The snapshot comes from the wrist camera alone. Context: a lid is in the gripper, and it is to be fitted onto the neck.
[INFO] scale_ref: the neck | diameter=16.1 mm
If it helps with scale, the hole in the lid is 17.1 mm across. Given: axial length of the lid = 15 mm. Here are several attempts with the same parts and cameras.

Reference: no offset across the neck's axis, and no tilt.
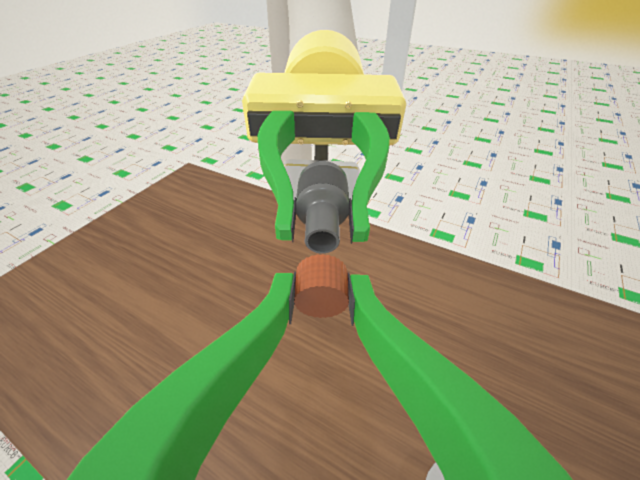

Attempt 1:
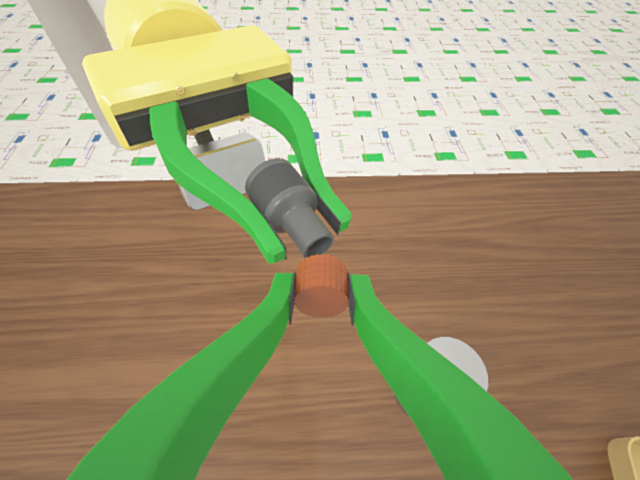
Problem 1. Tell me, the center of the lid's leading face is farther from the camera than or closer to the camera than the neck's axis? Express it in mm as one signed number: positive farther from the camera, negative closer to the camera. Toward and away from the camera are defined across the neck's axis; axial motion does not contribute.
-3

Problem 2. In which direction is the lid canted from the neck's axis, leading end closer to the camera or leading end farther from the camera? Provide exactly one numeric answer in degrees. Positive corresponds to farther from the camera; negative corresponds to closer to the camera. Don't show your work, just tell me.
24

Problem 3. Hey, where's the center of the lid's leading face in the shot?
[321, 271]

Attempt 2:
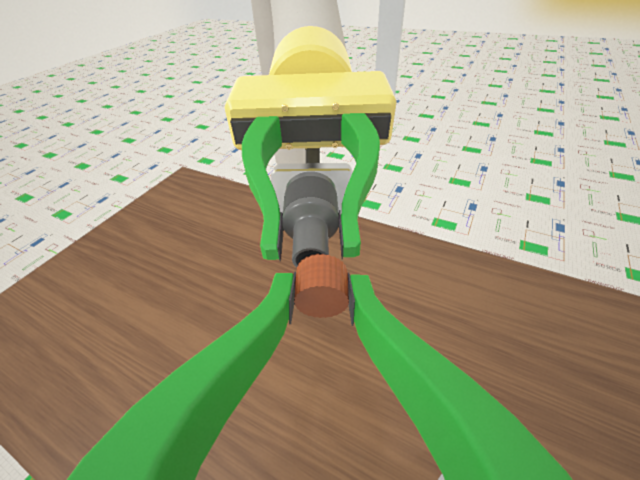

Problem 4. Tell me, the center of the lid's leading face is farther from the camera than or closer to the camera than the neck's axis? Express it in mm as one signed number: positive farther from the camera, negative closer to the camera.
0

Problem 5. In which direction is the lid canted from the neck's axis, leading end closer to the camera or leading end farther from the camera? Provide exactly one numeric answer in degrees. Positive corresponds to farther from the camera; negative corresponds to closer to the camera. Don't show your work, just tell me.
1

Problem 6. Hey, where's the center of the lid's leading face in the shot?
[321, 271]
